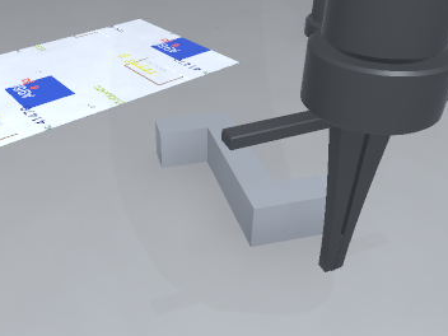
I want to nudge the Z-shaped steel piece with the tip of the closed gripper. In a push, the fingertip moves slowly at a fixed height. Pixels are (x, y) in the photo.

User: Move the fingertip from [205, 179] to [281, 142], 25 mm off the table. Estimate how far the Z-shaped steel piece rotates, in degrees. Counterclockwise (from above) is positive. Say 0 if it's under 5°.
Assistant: 36
